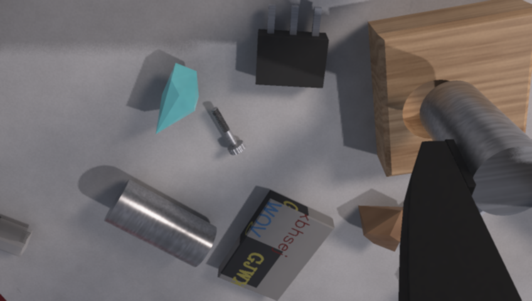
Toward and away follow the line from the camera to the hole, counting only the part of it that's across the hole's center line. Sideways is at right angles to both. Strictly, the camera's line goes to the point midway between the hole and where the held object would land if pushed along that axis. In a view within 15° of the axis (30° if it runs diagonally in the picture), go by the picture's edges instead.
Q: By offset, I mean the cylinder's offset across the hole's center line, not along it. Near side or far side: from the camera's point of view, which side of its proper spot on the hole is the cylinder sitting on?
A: Near side
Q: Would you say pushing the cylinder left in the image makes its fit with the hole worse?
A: No
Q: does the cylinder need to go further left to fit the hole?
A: yes
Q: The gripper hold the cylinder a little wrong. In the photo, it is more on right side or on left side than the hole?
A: Right side
